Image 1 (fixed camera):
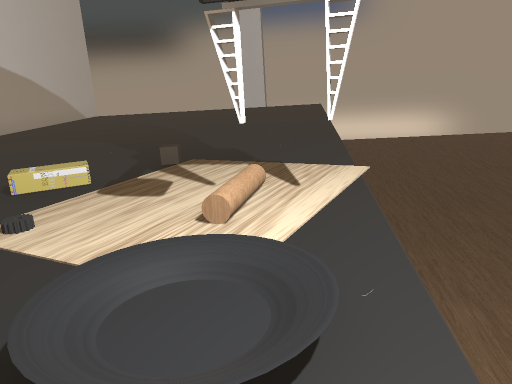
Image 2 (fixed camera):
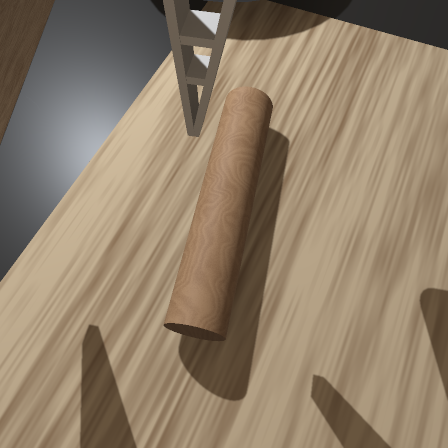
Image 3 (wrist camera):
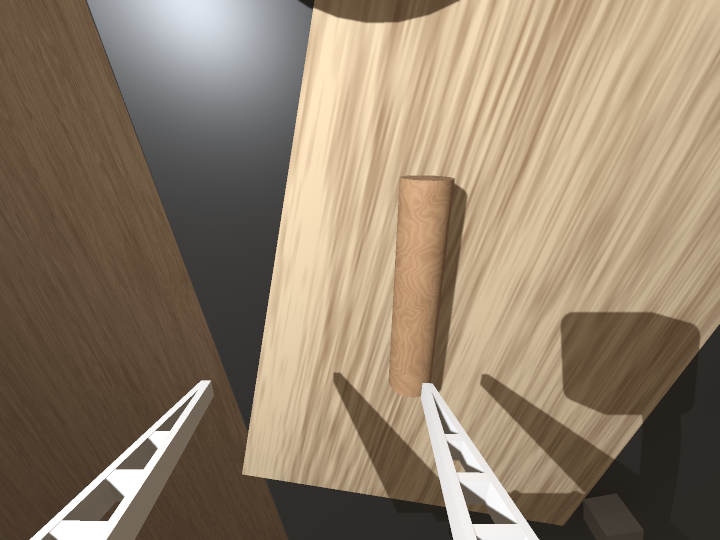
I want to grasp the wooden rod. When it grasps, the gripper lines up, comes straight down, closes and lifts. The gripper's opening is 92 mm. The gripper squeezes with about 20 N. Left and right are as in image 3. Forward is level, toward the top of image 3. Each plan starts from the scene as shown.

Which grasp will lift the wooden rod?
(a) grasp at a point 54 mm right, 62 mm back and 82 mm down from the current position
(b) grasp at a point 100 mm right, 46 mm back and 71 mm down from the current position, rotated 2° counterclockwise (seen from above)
(a)
